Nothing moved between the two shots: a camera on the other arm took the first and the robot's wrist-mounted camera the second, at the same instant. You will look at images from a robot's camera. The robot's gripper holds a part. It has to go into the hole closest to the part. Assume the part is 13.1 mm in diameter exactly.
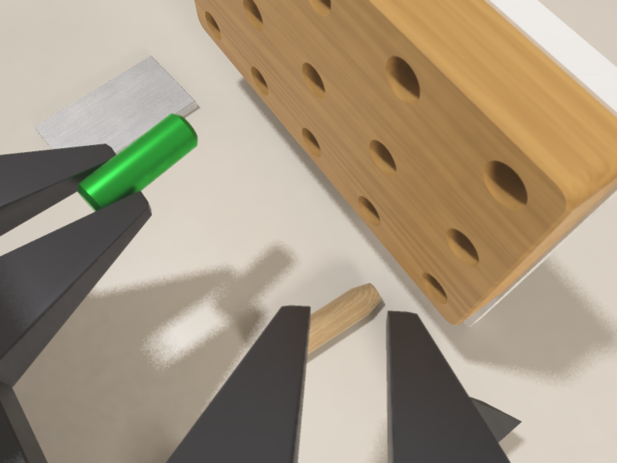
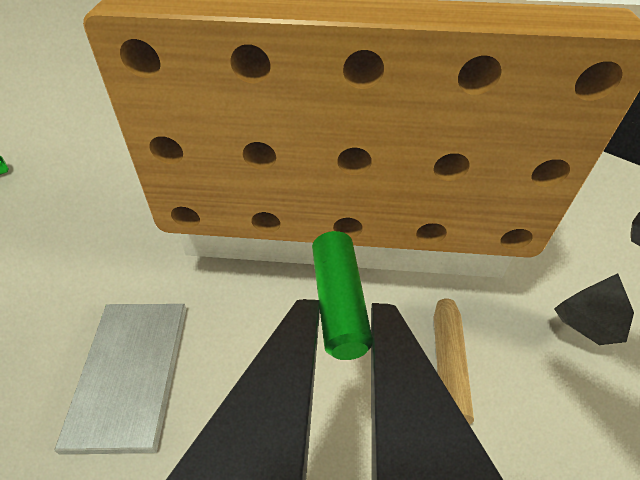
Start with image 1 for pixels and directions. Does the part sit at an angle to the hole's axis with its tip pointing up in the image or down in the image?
Up
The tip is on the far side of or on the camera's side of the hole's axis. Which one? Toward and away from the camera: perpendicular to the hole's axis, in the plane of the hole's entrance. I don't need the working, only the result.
Far side
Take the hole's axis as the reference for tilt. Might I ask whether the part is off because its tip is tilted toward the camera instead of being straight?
No
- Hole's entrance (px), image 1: (313, 81)
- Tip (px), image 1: (187, 127)
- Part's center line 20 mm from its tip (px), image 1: (138, 165)
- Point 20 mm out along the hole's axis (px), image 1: (265, 108)
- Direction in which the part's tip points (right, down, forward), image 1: [0.70, -0.65, 0.30]
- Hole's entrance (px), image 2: (354, 161)
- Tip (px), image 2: (331, 241)
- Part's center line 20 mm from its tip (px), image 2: (340, 292)
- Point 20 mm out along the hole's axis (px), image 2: (353, 195)
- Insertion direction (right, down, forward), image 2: [0.08, -0.74, 0.67]
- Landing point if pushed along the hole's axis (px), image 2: (338, 155)
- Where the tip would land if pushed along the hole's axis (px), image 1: (302, 63)
